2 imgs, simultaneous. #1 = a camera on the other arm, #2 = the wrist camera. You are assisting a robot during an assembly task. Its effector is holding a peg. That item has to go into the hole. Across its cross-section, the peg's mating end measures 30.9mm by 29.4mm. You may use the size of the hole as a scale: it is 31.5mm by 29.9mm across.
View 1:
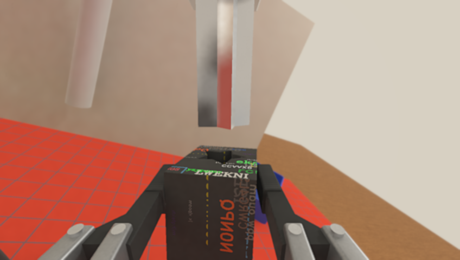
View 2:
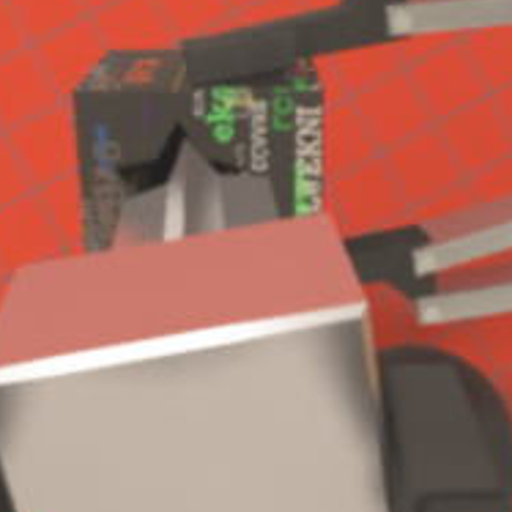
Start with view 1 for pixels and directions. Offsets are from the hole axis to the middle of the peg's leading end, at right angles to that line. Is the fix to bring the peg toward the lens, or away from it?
Away from the lens, 6 mm.
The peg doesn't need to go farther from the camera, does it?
Yes, it does.
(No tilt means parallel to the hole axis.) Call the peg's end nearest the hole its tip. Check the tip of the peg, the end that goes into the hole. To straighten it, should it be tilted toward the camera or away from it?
Toward the camera
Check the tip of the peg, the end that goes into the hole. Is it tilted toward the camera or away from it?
Away from it
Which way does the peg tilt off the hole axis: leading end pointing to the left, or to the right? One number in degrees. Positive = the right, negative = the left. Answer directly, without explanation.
+1
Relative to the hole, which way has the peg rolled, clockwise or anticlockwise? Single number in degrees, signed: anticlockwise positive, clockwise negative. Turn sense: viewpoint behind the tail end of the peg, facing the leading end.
+9
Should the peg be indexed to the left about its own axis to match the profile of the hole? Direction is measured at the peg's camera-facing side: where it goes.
yes
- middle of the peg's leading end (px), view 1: [222, 124]
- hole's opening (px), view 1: [220, 155]
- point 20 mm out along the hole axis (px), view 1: [221, 125]
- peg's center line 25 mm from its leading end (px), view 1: [222, 81]
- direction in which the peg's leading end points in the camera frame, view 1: [-0.02, 0.98, 0.21]
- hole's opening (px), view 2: [180, 189]
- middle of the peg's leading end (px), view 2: [200, 211]
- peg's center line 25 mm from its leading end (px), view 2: [201, 254]
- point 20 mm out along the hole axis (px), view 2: [173, 218]
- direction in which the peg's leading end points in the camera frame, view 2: [-0.11, -0.34, 0.93]
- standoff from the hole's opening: 21 mm
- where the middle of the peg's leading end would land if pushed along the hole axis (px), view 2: [205, 181]
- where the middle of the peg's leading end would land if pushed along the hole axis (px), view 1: [221, 158]
